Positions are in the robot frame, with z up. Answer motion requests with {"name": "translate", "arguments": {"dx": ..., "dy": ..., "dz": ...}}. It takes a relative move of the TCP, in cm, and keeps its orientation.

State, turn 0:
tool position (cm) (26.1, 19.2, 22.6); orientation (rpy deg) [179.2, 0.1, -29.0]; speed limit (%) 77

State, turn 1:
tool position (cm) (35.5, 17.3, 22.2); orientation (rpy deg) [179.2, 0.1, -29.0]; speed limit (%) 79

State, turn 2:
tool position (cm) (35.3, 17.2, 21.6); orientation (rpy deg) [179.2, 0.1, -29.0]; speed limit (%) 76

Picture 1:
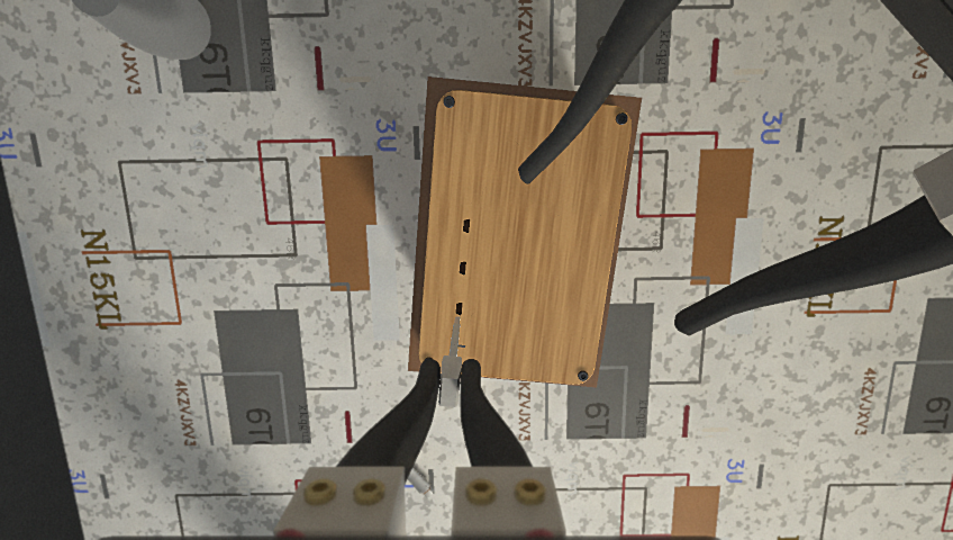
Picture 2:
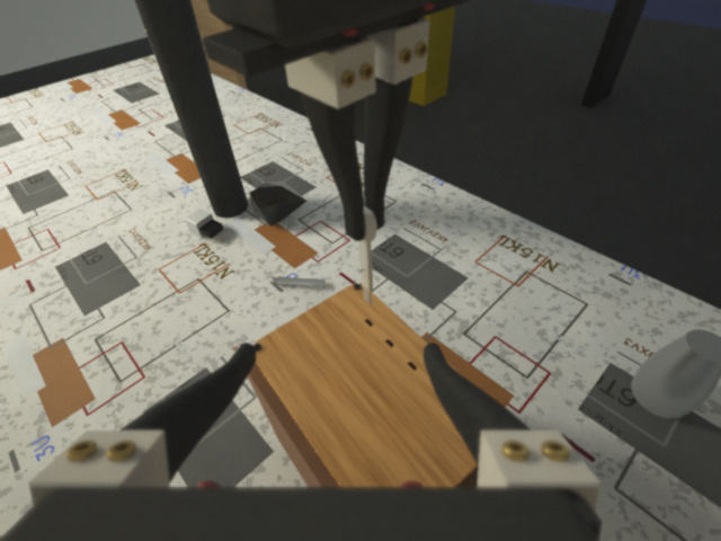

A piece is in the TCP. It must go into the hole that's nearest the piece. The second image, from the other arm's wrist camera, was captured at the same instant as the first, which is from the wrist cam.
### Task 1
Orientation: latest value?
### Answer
[179.2, 0.1, -29.0]
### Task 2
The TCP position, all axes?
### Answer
(35.3, 17.2, 21.6)
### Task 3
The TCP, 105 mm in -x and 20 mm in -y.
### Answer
{"name": "translate", "arguments": {"dx": -10.5, "dy": -2.0, "dz": 0.0}}
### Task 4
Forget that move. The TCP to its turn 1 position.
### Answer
{"name": "translate", "arguments": {"dx": 0.2, "dy": 0.1, "dz": 0.6}}
